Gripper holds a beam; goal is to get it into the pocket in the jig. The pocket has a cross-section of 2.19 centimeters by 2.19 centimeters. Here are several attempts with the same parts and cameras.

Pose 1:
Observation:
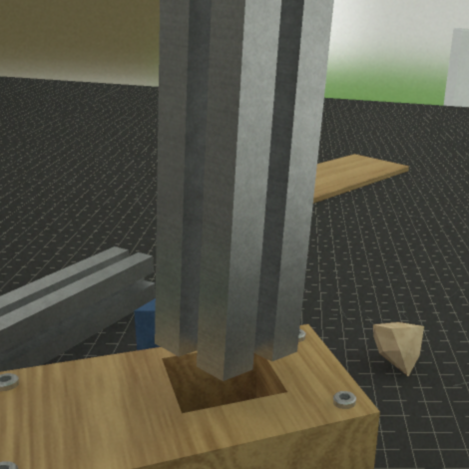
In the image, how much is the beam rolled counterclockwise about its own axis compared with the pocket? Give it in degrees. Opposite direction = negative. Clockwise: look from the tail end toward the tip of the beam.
27
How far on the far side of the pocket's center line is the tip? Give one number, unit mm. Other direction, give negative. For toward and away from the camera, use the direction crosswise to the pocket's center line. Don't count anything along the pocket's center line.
-5.6
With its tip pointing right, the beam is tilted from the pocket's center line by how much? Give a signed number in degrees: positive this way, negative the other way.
-4
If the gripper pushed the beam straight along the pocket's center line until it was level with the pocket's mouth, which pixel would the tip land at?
(228, 388)
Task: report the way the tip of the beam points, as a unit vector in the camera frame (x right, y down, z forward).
[-0.13, 0.93, 0.36]

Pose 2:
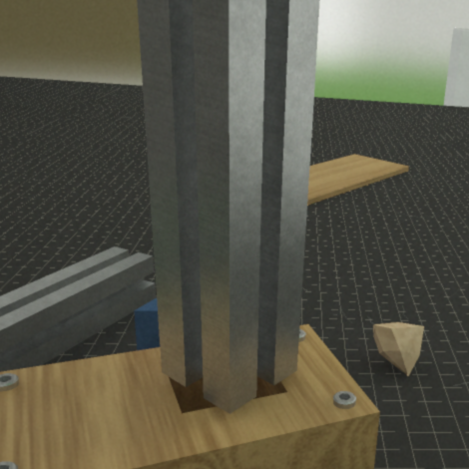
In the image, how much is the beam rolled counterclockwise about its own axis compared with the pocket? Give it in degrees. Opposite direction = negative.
29
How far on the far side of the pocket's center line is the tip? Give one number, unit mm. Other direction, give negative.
-1.8
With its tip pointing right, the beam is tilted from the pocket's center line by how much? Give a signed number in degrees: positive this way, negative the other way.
-1
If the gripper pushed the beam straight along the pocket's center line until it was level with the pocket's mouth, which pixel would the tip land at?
(231, 378)
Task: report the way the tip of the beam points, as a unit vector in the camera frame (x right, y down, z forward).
[-0.10, 0.87, 0.49]

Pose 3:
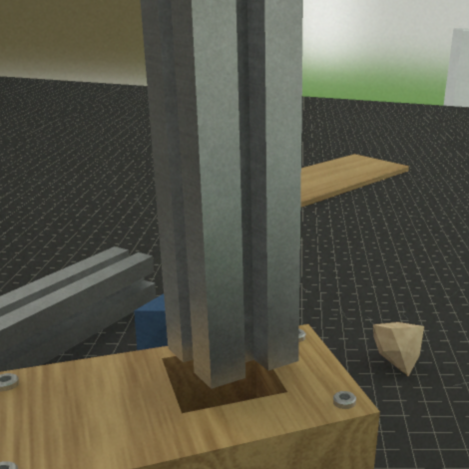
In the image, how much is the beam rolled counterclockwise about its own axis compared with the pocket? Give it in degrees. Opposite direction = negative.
13
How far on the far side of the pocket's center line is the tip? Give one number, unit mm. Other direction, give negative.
-1.2
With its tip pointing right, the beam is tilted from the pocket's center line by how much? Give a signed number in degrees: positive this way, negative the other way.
1
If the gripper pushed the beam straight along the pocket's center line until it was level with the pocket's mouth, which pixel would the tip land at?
(233, 377)
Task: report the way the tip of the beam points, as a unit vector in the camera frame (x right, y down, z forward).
[-0.05, 0.92, 0.40]

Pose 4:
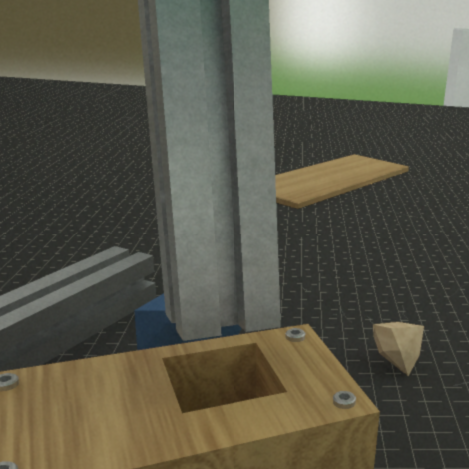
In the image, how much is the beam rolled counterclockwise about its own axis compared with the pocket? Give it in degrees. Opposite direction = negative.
0
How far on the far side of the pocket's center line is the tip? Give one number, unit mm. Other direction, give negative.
4.1
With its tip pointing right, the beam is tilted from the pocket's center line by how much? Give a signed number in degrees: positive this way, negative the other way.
2
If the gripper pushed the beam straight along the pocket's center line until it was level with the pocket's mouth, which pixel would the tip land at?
(222, 364)
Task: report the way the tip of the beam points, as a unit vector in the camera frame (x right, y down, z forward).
[0.00, 0.96, 0.28]
